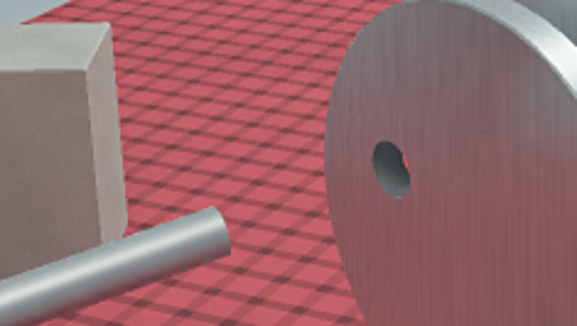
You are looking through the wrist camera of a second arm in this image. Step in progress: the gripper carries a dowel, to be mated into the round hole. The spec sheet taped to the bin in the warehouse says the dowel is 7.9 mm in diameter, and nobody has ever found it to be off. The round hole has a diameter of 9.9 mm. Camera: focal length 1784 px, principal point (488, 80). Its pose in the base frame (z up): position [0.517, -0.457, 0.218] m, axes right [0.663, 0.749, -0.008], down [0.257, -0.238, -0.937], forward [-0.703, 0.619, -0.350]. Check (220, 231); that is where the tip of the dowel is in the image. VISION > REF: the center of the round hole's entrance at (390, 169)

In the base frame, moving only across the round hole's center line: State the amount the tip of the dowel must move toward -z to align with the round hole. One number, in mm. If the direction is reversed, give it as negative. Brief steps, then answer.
Move toward the bottom of the picture ≈ -0.5 mm, along [0.48, 0.00, -0.88]
Move further from the camera ≈ 1.3 mm, along [-0.88, 0.00, -0.48]
z: -0.5 × -0.88 + 1.3 × -0.48 = -0.2 mm
Final answer: 0.2
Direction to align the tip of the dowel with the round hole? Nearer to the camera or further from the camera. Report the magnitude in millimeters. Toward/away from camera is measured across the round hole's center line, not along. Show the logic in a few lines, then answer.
Tip at (220, 231), round hole at (390, 169)
Gap along the axis ≈ 34.1 mm
Pushed straight in, it lands at (396, 170)
Its miss has a component of 4.4 px nearer to the camera
Scale that way ≈ 3.45 px/mm
Offset = 4.4 / 3.45 = 1.3 mm
Final answer: Further, 1.3 mm
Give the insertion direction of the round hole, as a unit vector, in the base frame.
[0.00, 1.00, 0.00]
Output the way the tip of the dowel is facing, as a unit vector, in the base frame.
[0.23, 0.96, 0.14]
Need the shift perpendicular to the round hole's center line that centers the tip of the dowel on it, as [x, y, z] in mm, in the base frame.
[-1.4, 0.0, -0.2]
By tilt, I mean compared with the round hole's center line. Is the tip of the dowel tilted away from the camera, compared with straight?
No
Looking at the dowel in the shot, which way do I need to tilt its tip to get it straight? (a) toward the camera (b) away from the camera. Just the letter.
b
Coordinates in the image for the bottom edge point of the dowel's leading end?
(229, 255)
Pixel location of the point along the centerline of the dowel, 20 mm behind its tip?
(95, 276)
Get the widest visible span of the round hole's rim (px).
60 px
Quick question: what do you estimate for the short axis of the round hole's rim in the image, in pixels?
34 px
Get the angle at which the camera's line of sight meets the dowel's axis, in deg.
77°
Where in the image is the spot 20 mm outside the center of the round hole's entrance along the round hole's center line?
(291, 203)
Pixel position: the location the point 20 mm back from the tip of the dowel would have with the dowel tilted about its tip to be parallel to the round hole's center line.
(105, 270)
